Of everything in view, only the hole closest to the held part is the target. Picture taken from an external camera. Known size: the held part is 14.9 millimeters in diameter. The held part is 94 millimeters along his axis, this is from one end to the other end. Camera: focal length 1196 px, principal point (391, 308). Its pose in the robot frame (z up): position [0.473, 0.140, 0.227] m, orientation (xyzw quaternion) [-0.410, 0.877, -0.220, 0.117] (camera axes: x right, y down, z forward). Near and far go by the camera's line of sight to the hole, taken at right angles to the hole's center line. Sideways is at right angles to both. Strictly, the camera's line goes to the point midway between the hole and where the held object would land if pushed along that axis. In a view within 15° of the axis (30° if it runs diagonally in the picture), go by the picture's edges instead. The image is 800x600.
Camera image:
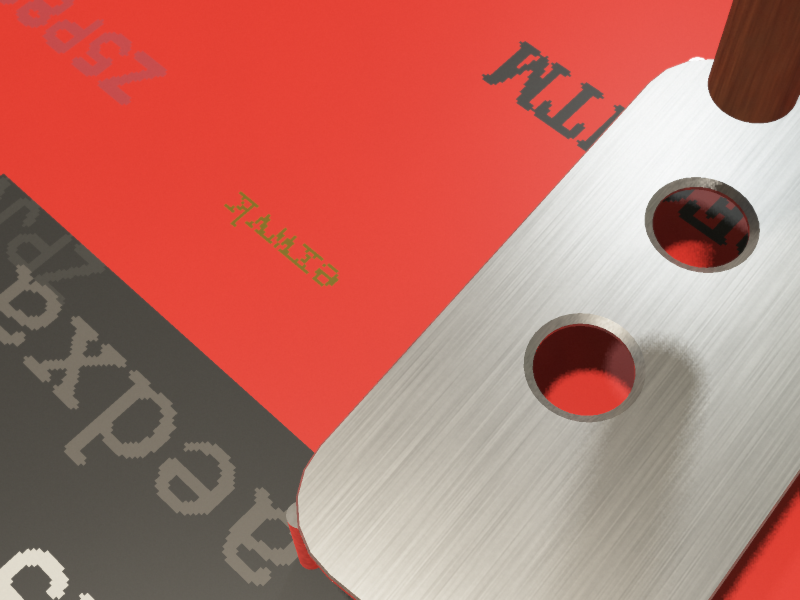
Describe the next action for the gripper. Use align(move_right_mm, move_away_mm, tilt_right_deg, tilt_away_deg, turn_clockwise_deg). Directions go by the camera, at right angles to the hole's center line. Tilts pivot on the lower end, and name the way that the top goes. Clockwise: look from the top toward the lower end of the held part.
align(0.0, 0.0, 0, 0, 0)
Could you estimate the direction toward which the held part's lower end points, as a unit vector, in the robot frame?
[0.00, 0.00, -1.00]
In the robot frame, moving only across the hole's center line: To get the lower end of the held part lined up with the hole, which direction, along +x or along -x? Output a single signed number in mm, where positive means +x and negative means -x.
0.0
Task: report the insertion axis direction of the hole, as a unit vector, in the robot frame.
[0.00, 0.00, -1.00]
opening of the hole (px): (701, 223)
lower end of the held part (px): (752, 87)
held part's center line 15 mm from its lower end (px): (775, 25)
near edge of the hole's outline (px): (687, 261)
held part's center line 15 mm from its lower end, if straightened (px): (775, 26)
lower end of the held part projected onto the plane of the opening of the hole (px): (701, 223)
